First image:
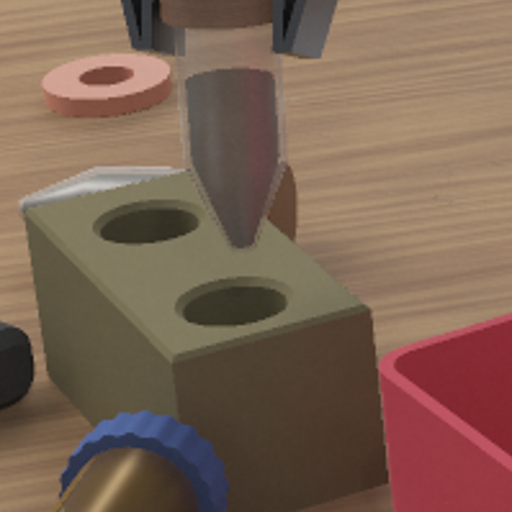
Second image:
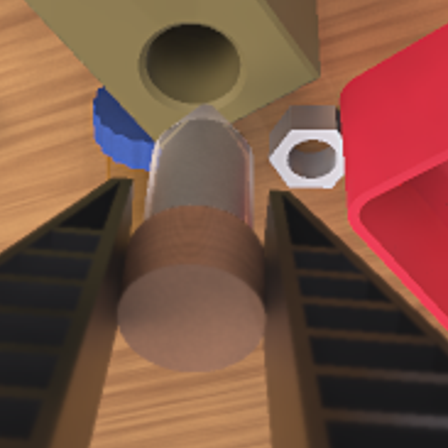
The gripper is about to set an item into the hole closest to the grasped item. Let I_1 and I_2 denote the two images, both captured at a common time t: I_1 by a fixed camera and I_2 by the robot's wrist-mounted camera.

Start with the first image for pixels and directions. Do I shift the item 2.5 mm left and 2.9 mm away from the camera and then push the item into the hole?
No. Tilt the item's tail end 2° left and 6° towards the camera, pivoting on its tip. Then make that move, and slide it straight in.
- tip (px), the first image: (242, 248)
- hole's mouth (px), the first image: (234, 301)
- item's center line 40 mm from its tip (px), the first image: (226, 39)
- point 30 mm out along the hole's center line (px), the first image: (216, 153)
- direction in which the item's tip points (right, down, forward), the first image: [0.00, 0.96, 0.29]
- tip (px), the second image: (206, 114)
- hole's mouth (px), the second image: (192, 69)
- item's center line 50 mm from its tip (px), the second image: (194, 283)
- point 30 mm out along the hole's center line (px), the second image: (183, 167)
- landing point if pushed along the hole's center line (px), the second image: (209, 78)
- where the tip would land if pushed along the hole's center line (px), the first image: (249, 305)
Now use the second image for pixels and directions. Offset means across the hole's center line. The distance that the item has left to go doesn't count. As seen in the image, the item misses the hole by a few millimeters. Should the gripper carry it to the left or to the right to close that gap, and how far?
To the left, 3.4 mm
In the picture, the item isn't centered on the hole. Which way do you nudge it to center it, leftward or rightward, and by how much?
Leftward, 3.4 mm
